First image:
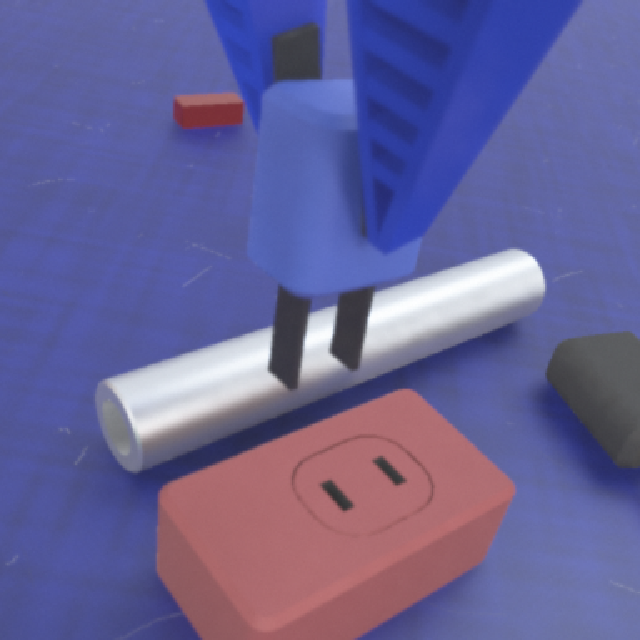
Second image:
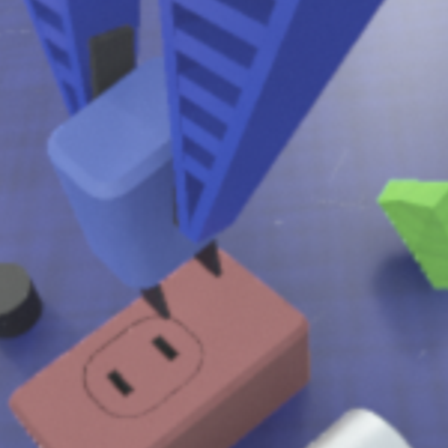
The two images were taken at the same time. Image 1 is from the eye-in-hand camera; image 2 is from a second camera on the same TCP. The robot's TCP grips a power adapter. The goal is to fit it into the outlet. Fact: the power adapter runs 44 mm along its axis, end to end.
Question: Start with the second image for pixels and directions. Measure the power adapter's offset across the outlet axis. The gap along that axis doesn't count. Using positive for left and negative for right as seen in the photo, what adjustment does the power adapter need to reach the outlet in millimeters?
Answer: +12.6 mm
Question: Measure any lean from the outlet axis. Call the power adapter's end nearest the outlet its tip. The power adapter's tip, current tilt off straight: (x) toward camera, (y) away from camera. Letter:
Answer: y
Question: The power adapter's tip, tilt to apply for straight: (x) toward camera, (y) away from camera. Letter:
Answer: x
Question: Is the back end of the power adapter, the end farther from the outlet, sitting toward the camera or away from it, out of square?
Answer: Toward the camera
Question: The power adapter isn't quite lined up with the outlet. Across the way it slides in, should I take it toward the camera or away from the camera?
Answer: away
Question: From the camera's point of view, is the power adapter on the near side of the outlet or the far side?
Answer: The near side.
